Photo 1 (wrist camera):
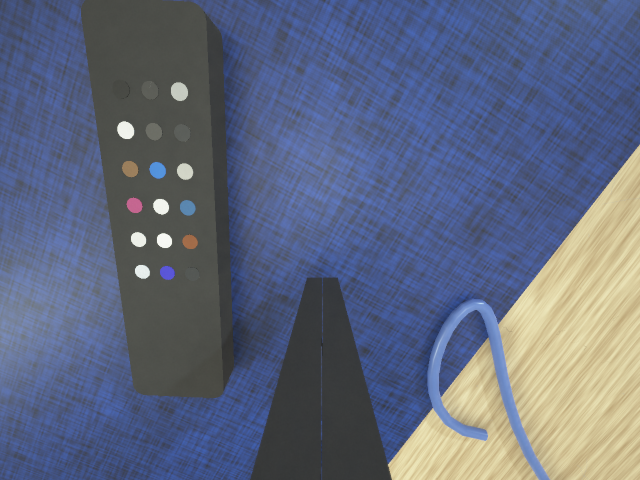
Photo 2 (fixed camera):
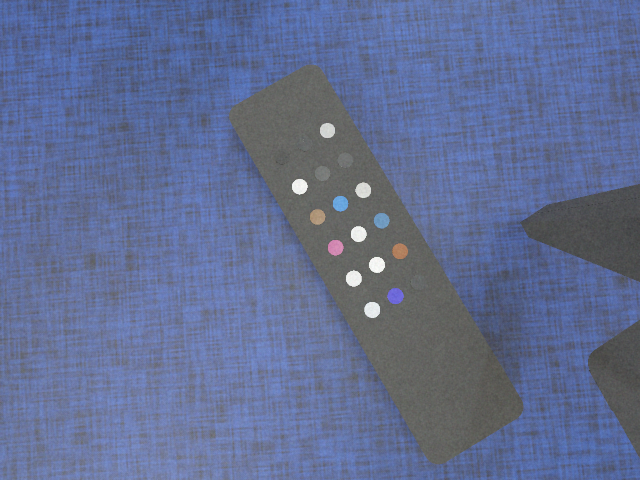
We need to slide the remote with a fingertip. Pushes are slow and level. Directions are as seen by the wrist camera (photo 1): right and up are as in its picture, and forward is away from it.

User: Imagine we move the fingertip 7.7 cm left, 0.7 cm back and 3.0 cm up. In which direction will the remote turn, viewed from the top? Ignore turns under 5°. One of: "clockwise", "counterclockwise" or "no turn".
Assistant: no turn

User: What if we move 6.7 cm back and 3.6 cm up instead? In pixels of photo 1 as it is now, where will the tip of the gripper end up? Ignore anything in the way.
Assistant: (324, 189)

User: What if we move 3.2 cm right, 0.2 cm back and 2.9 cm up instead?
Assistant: (385, 224)

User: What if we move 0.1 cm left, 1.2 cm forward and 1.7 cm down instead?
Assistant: (319, 309)

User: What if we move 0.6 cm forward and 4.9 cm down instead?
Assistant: (322, 374)
